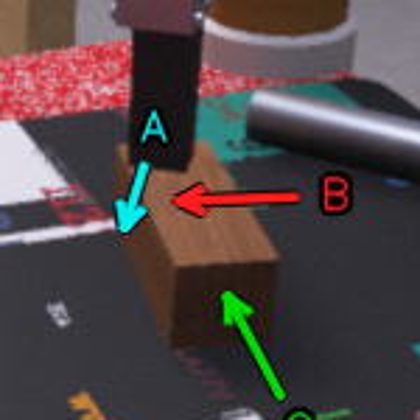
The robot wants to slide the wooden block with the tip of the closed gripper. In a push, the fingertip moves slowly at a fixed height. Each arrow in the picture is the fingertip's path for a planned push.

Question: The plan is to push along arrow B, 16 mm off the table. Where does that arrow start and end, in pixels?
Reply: From (295, 196) to (179, 200)

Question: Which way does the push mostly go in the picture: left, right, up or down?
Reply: left

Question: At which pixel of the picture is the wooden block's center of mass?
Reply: (189, 238)

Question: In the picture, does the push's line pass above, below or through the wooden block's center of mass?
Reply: Above it

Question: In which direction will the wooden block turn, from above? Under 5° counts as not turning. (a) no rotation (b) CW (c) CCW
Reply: c
